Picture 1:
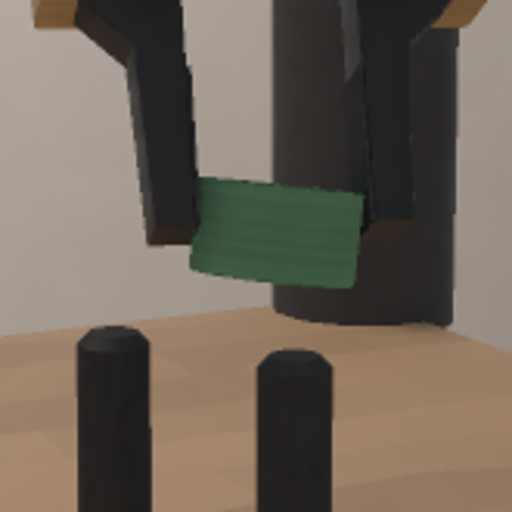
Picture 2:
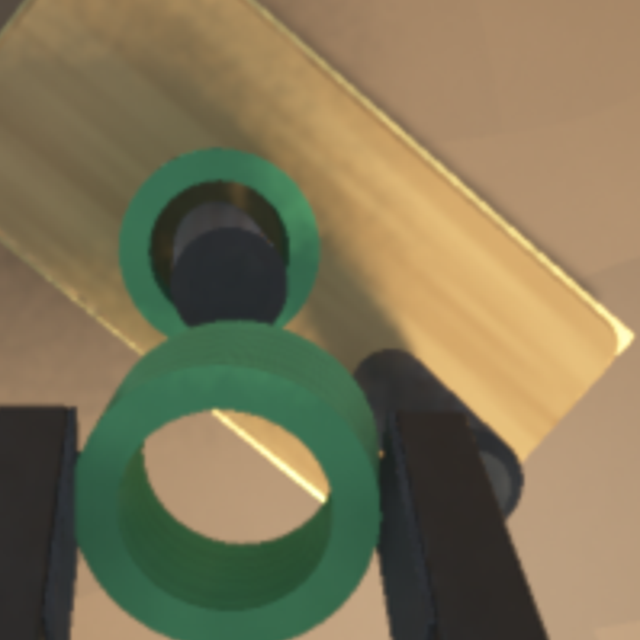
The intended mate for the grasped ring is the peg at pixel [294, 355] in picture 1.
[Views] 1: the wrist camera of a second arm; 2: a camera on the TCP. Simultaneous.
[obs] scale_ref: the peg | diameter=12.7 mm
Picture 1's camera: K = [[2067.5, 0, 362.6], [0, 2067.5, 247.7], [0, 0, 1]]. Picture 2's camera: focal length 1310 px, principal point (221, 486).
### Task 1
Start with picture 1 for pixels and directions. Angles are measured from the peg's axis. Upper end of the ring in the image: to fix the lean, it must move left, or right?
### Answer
left

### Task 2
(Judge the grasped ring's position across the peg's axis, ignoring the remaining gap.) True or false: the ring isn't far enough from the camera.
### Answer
False

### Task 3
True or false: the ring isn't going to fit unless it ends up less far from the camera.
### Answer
True

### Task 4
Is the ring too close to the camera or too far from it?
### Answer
Too far

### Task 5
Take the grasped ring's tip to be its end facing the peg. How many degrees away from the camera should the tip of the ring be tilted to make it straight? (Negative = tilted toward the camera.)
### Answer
8.1°

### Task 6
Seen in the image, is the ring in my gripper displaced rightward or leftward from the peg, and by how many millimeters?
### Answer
Leftward, 4.0 mm

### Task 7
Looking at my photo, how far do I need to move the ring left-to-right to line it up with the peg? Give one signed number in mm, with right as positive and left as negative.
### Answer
+4.0 mm

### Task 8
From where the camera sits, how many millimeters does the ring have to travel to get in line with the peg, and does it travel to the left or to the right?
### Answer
4.0 mm, to the right
